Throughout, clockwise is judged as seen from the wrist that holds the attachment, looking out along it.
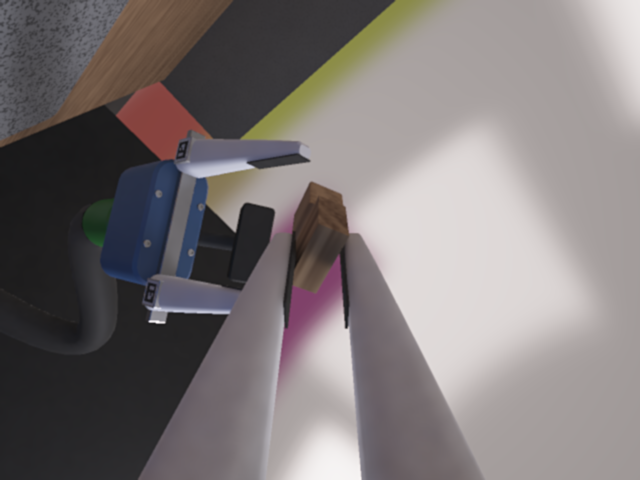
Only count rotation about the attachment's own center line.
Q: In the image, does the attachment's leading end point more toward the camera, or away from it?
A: away

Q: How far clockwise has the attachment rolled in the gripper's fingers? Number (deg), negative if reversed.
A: +24.7
